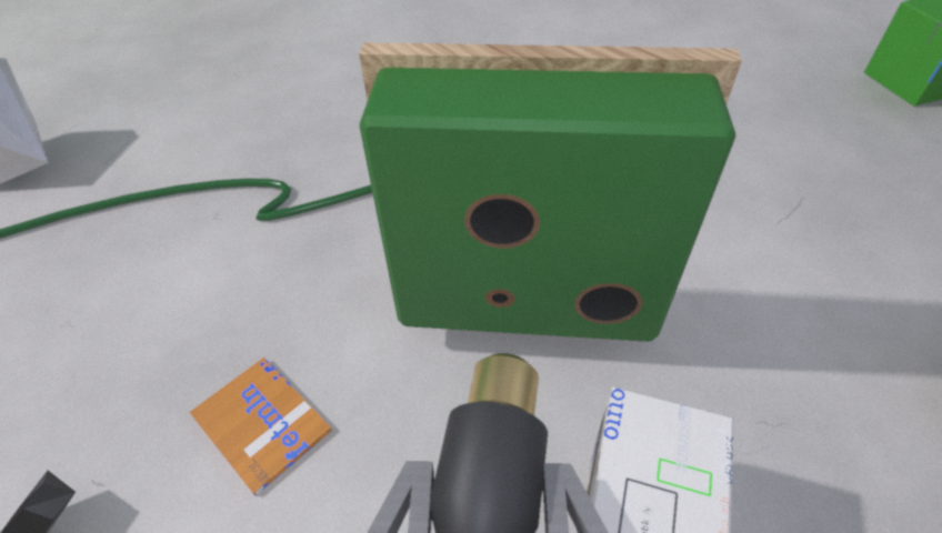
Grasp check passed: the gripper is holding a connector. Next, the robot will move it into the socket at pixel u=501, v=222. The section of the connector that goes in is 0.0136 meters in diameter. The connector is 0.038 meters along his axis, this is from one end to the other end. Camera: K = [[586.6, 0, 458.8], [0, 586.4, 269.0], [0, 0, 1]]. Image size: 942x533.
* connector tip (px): [507, 365]
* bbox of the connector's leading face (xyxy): [485, 353, 530, 377]
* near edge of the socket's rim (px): [503, 198]
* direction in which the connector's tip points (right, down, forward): [0.19, -0.75, 0.63]
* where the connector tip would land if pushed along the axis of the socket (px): [513, 268]
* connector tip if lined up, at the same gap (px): [494, 321]
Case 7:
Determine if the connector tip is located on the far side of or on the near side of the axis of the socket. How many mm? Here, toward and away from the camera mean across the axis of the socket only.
far side, 15 mm
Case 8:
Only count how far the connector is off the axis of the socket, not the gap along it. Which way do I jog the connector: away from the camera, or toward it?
toward
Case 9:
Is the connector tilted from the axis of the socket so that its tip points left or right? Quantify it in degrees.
right, 5°
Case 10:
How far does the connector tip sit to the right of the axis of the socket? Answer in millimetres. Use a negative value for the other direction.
3
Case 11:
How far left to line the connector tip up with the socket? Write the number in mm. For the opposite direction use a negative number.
3
